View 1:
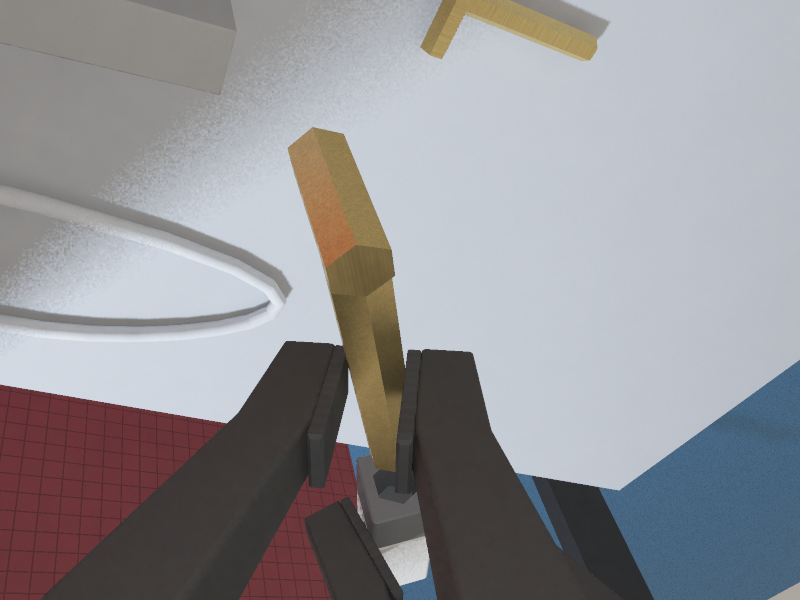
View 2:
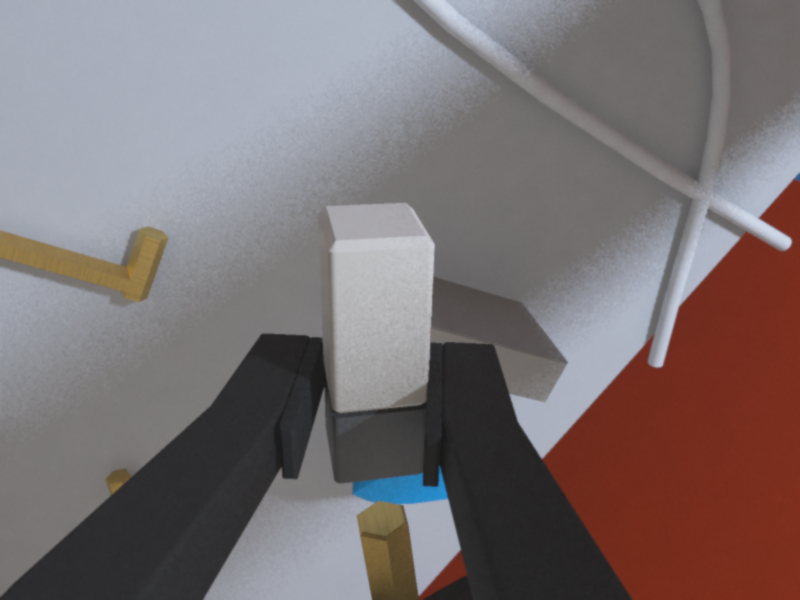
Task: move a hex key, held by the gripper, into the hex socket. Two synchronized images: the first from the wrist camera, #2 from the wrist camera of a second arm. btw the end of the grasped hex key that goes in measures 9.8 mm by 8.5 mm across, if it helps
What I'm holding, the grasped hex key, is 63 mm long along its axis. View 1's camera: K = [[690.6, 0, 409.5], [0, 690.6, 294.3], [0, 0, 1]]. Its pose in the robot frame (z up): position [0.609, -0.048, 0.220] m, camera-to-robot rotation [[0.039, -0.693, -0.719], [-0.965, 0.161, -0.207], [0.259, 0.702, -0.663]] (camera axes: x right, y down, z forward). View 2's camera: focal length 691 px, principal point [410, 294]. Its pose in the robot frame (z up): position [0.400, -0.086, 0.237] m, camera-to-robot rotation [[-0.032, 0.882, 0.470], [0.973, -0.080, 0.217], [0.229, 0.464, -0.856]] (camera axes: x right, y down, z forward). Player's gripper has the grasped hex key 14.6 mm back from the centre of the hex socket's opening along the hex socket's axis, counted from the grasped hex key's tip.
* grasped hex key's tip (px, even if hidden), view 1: [393, 452]
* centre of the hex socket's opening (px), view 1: [396, 481]
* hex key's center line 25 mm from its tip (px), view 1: [379, 382]
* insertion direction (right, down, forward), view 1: [-0.05, 0.68, 0.74]
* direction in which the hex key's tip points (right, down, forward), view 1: [0.08, 0.64, 0.76]
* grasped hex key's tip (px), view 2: [381, 517]
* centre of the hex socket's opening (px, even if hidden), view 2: [372, 448]
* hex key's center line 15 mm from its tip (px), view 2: [391, 577]
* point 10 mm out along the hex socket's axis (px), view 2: [372, 494]
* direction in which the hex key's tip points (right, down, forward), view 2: [-0.10, -0.88, -0.46]
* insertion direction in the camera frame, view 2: [0.03, -0.89, -0.45]
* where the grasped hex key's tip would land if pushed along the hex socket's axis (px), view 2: [382, 451]
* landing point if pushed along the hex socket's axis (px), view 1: [391, 487]
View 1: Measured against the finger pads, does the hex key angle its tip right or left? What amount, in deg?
5° right
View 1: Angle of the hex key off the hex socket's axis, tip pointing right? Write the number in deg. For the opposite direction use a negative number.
7
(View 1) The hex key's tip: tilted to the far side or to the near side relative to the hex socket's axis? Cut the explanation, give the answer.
far side
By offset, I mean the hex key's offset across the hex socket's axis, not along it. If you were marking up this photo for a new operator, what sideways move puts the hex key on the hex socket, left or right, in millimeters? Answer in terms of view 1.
Right, 1 mm
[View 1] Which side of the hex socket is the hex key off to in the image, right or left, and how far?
Left, 1 mm
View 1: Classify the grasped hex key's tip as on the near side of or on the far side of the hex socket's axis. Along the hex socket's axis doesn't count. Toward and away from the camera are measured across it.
near side
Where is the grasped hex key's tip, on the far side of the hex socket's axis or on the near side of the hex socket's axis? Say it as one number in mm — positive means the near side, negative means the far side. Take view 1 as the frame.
1
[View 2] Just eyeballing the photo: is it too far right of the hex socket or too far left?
It's too far right.
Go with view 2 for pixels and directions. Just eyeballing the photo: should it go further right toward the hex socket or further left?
It should go further left.
